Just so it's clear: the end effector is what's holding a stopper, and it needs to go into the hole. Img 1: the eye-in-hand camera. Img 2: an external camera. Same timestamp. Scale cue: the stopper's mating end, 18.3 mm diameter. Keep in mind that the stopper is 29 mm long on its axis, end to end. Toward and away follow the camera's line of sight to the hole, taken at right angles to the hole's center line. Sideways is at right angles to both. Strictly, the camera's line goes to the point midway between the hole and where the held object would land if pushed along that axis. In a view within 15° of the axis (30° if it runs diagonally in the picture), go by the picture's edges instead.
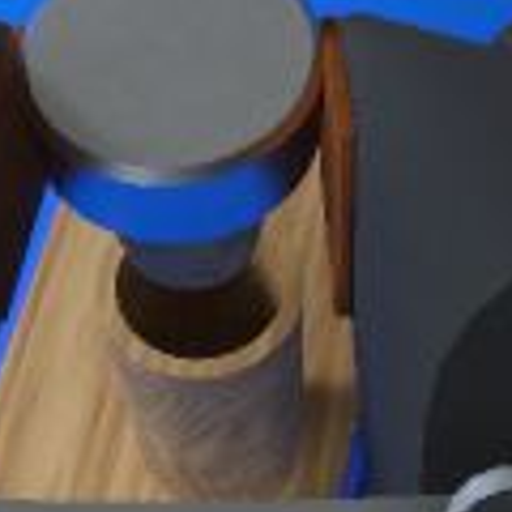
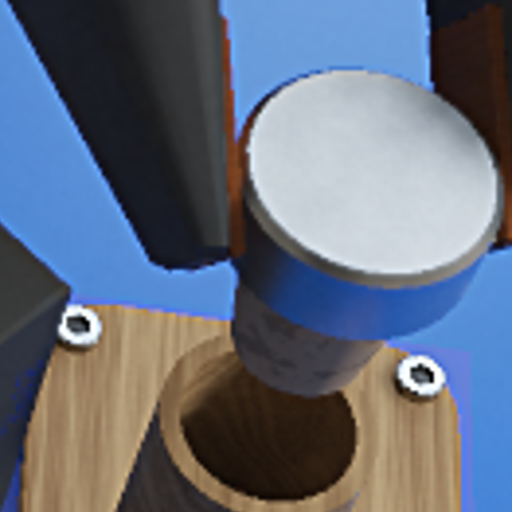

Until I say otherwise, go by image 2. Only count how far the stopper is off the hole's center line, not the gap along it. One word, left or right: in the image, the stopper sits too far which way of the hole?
left

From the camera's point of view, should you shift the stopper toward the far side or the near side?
The near side

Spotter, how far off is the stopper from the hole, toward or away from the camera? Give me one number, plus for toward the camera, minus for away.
-1.2 mm
